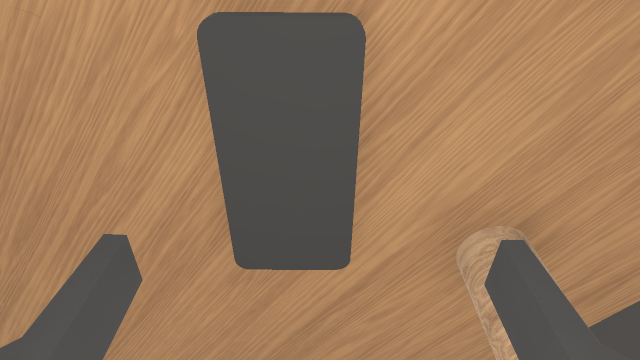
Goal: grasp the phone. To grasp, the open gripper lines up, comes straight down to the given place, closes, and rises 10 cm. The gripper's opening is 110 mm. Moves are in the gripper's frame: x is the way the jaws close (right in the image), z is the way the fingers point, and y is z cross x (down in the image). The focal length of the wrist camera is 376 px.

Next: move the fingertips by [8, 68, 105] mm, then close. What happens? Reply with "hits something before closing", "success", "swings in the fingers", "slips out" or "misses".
hits something before closing

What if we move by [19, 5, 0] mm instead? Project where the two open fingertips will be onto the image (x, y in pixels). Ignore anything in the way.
[198, 269] and [546, 273]

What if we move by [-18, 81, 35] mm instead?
[168, 322] and [386, 325]
